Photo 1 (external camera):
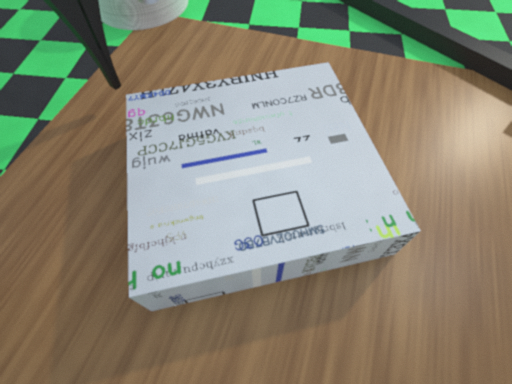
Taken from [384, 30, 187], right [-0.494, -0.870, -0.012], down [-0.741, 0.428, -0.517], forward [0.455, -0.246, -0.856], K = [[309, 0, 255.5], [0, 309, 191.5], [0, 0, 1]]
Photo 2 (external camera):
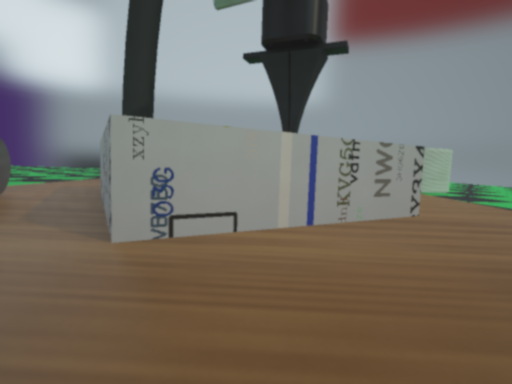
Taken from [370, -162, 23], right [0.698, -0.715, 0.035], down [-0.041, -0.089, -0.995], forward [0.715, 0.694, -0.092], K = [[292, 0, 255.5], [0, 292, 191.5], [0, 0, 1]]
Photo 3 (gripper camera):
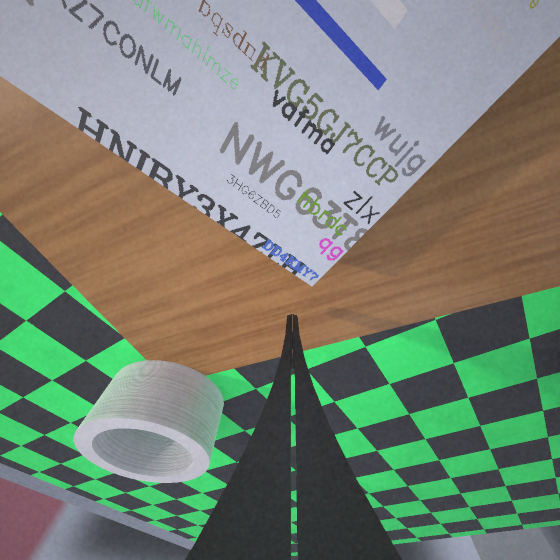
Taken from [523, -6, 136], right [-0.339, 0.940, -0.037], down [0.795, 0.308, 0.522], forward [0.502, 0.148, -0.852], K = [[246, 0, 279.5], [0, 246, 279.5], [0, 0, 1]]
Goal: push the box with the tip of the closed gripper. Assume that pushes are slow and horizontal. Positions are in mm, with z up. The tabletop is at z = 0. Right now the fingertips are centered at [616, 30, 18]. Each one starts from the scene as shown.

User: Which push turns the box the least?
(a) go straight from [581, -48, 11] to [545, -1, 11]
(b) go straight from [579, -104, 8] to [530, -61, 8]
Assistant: (b)
